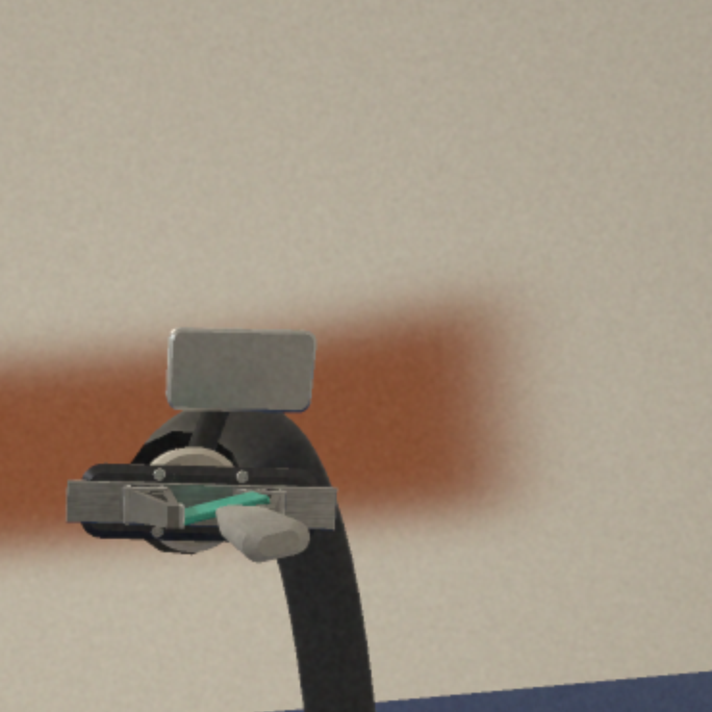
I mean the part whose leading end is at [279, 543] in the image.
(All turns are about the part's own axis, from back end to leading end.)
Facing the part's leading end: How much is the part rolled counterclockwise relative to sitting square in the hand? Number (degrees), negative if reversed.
16
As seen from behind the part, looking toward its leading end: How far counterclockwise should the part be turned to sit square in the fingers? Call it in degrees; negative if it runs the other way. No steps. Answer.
16
